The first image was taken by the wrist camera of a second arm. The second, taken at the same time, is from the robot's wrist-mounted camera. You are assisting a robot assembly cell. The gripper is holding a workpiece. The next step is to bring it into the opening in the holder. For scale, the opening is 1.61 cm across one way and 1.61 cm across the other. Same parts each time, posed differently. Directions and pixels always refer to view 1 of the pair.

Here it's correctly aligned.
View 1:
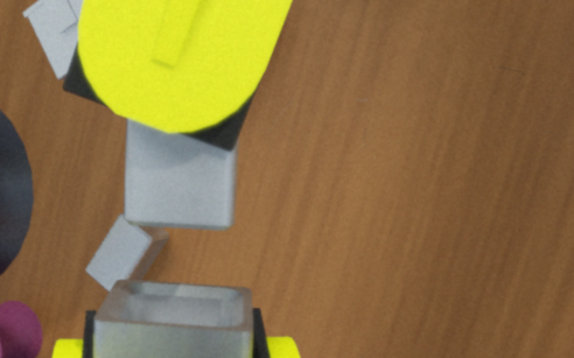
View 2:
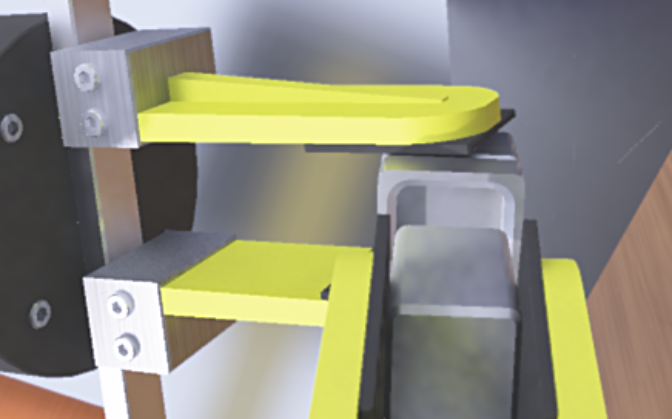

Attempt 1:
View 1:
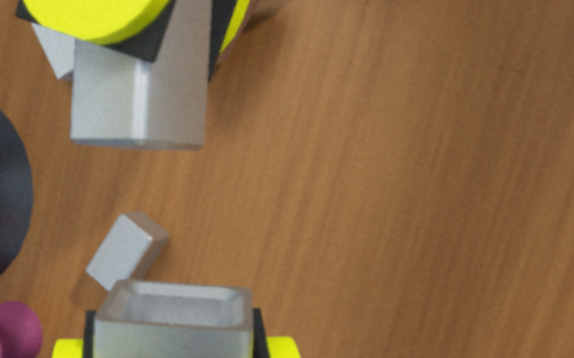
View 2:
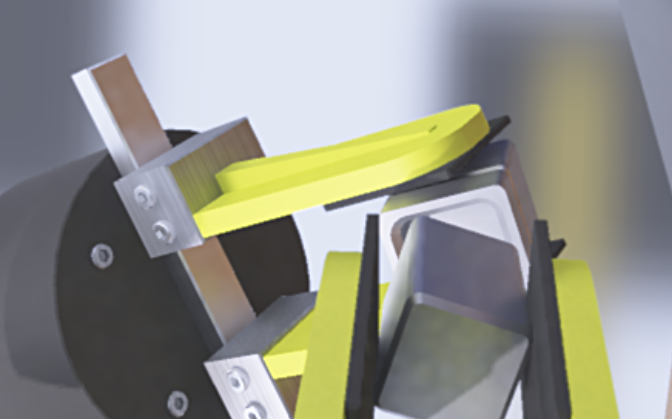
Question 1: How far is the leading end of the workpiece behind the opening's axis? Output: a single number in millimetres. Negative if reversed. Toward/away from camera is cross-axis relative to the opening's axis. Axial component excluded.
4.8

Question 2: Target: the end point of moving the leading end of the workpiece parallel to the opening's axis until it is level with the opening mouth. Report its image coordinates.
(132, 291)

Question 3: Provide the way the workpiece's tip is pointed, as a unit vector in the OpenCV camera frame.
[-0.05, 1.00, 0.01]

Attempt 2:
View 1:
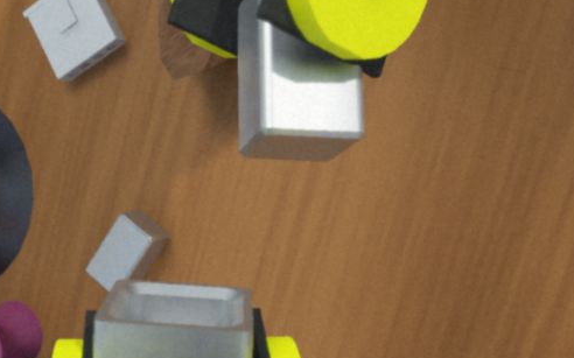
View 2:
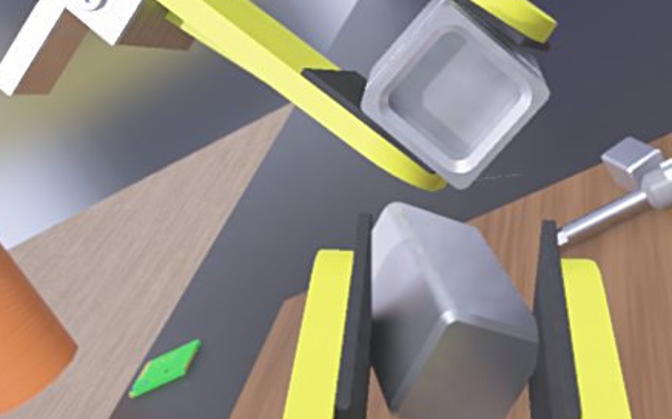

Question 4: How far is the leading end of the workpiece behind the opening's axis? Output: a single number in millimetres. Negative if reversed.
6.0

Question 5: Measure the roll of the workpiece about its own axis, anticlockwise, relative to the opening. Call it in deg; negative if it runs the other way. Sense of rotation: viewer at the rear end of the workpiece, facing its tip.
13

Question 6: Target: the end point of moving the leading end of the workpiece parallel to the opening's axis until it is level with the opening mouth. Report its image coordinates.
(289, 298)

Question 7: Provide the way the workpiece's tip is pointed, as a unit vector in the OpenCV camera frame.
[-0.02, 0.98, -0.21]

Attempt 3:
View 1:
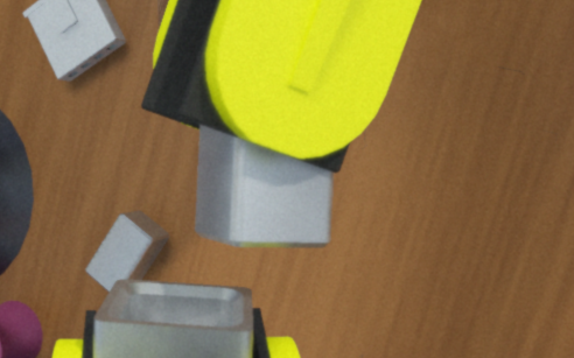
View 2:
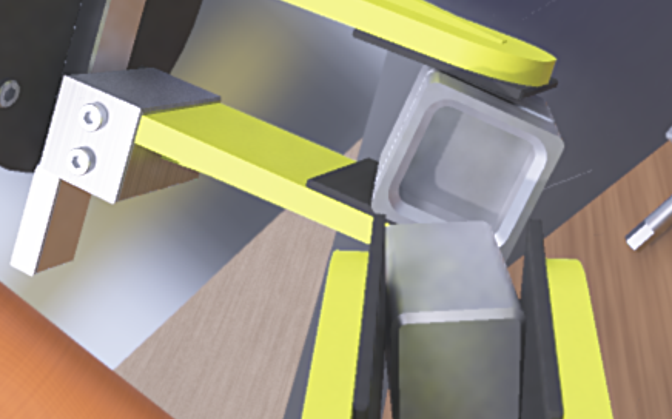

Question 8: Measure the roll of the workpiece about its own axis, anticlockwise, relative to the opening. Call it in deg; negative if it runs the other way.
25

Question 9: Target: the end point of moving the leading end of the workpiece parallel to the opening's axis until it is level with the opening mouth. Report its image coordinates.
(256, 307)

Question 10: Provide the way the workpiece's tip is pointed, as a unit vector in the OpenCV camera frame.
[-0.05, 1.00, 0.03]

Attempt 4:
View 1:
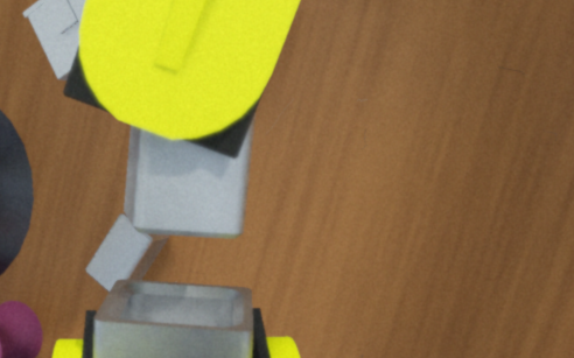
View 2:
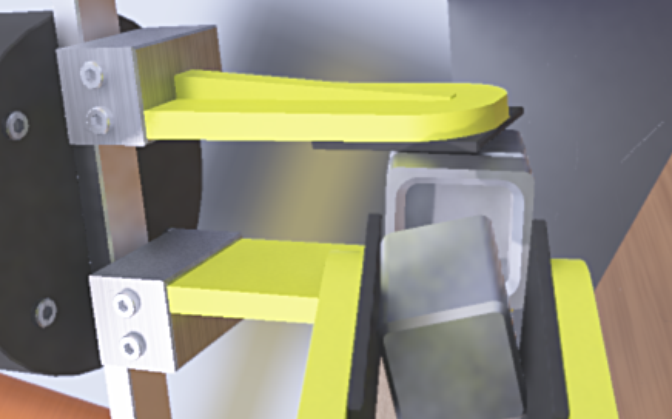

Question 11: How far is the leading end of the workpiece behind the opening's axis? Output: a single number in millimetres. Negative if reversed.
-1.9

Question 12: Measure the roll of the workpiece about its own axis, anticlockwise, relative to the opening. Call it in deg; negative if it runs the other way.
14

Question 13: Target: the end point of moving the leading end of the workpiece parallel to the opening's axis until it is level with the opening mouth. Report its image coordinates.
(177, 306)

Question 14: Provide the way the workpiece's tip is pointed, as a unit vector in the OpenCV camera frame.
[-0.08, 0.99, 0.12]
